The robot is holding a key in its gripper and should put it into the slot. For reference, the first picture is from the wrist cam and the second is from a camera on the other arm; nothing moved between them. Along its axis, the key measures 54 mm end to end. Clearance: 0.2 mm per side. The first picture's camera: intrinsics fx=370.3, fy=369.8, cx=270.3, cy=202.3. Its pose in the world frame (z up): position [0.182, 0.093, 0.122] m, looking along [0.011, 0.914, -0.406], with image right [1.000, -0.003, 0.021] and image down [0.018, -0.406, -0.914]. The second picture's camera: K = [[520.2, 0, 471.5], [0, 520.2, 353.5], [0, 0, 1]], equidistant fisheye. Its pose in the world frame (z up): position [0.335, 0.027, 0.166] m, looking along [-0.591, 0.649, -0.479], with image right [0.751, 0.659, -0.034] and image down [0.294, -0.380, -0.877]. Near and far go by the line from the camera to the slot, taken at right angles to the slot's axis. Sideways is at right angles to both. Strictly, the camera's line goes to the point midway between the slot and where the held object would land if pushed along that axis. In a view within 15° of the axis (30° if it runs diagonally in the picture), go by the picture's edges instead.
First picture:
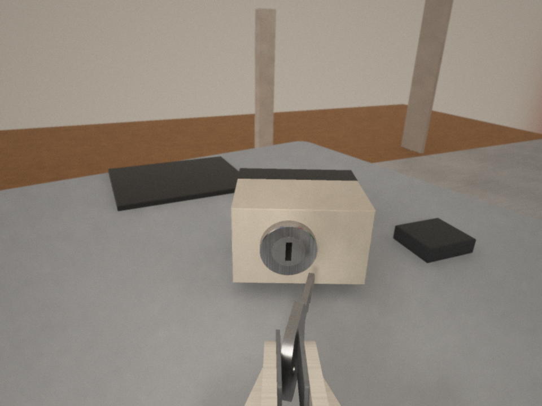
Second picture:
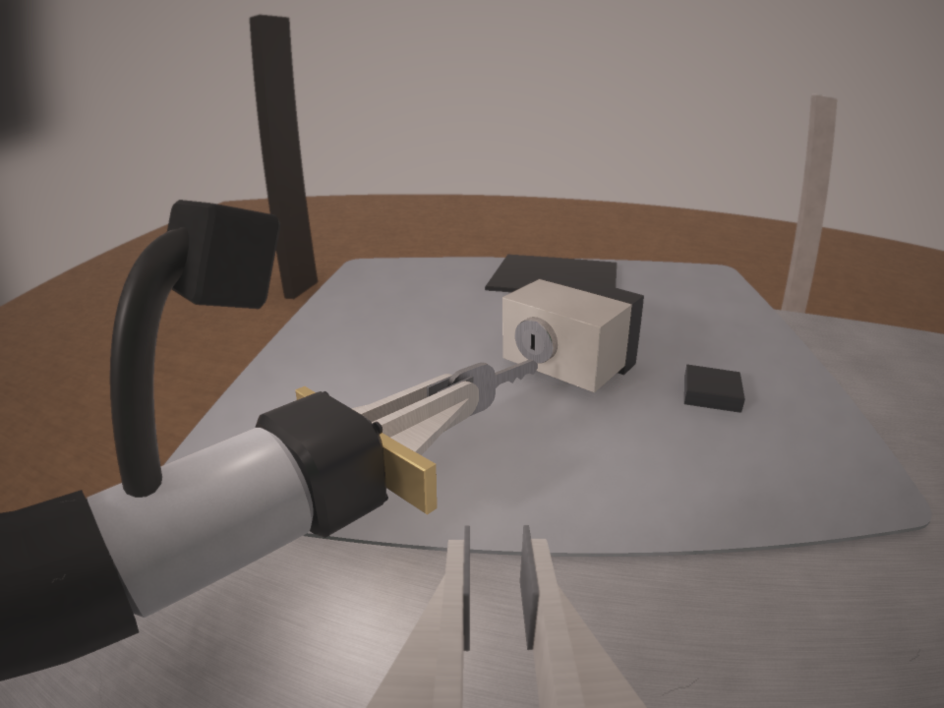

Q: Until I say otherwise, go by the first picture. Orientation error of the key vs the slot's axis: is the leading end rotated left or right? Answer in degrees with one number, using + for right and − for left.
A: 14

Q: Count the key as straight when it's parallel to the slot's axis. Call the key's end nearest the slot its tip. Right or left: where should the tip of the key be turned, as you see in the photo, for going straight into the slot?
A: left

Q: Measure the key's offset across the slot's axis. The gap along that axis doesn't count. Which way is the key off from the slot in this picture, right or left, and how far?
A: Right, 8.5 mm

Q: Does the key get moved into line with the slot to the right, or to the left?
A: left

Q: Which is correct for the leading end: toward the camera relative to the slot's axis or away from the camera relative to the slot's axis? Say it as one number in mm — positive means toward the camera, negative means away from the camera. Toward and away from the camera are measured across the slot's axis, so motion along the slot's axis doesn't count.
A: -7.9

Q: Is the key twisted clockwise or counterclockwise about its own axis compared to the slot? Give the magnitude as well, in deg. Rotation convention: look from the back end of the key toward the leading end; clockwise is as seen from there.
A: counterclockwise, 1°

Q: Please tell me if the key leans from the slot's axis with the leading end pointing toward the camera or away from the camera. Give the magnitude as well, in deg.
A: away, 3°

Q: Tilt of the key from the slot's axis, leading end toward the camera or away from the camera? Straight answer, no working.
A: away
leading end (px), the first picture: (312, 277)
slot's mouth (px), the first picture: (288, 251)
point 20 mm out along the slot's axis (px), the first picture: (291, 278)
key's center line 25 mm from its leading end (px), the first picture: (301, 317)
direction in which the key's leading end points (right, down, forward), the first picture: [0.25, -0.38, 0.89]
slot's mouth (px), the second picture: (532, 342)
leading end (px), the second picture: (536, 365)
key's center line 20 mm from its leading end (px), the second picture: (506, 377)
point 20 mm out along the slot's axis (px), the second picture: (510, 356)
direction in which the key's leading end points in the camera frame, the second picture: [0.83, -0.29, 0.48]
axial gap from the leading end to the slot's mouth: 10.2 mm
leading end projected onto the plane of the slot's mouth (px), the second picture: (547, 357)
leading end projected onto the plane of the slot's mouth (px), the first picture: (309, 264)
